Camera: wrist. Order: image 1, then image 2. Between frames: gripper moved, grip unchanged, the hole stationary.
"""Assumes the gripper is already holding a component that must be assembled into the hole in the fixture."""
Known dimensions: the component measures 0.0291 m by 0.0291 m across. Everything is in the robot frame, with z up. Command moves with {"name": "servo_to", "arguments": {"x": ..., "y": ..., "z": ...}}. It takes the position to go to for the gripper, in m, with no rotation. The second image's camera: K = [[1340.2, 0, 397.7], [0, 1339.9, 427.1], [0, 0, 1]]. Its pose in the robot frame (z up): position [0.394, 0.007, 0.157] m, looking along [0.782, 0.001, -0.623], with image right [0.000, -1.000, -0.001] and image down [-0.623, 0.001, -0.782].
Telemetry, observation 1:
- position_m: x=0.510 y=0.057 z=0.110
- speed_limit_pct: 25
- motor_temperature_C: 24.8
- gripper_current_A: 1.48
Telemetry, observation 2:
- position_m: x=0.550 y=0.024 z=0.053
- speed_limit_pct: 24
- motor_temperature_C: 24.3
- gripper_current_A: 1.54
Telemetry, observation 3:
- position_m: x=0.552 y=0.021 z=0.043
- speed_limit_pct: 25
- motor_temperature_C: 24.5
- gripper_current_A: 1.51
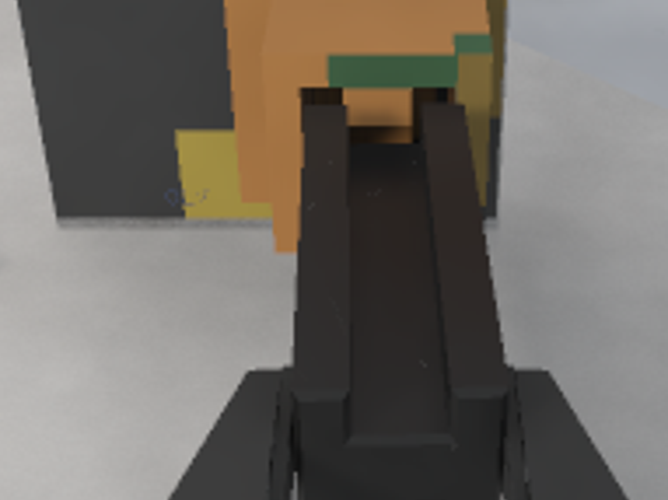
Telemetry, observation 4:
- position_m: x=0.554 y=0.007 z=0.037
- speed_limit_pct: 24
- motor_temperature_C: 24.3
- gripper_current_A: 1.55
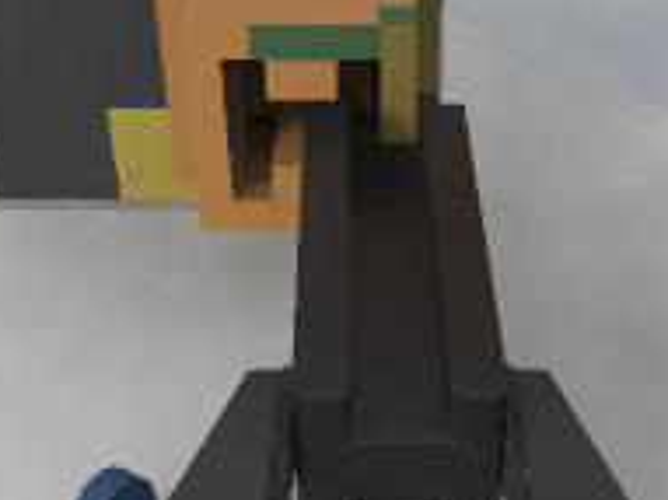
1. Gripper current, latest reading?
1.55 A

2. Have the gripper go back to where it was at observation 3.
{"name": "servo_to", "arguments": {"x": 0.552, "y": 0.021, "z": 0.043}}
